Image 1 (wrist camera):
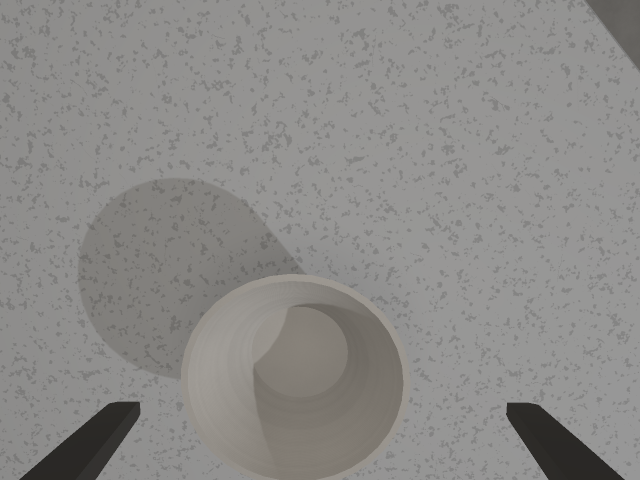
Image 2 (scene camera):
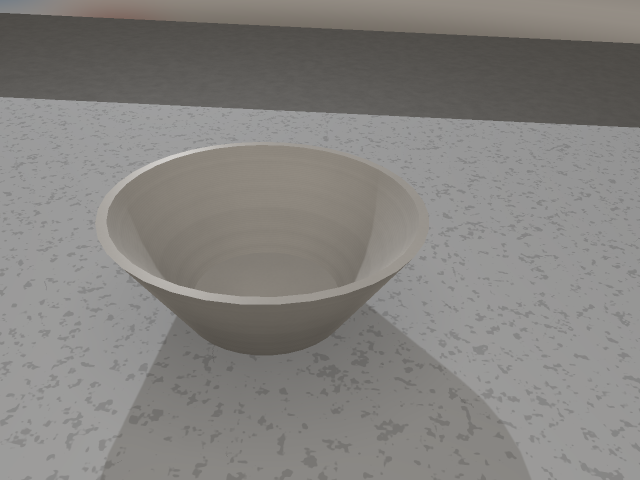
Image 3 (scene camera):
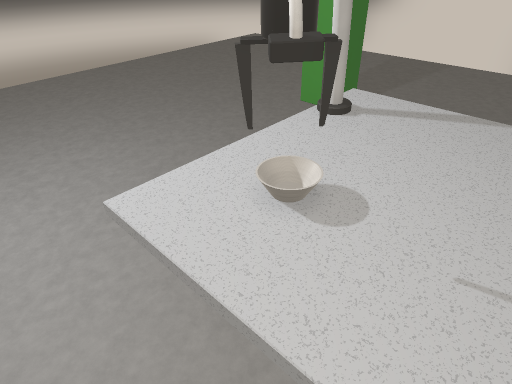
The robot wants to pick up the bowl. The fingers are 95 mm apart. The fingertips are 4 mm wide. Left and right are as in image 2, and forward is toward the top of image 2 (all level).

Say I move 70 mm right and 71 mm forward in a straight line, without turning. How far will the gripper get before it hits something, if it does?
All the way
